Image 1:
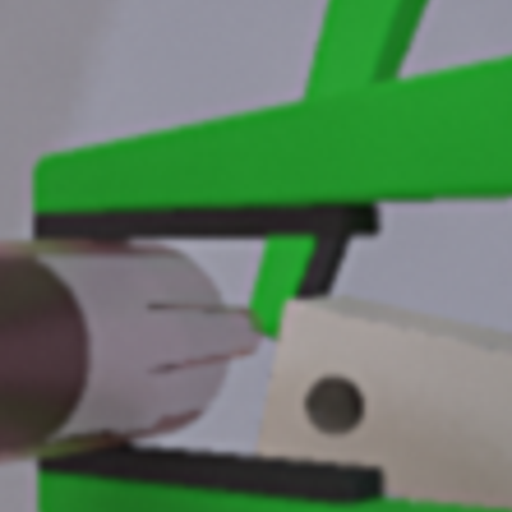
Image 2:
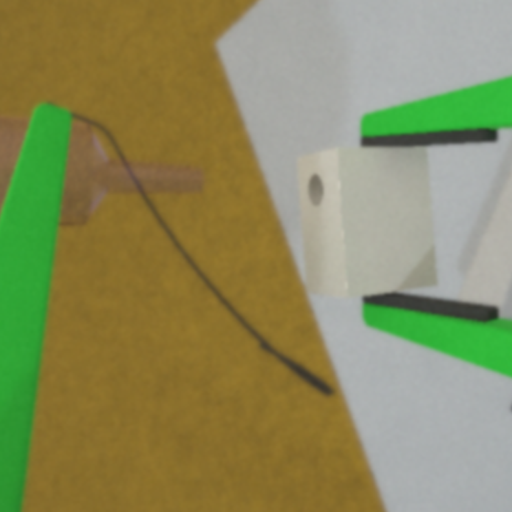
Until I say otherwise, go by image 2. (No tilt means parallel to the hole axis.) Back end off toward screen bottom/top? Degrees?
Toward screen top, 5°
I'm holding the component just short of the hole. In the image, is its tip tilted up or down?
Down
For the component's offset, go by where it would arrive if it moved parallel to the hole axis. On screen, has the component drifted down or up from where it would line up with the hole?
Up
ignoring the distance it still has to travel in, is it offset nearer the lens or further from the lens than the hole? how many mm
nearer the lens, 8.1 mm
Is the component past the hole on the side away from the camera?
No
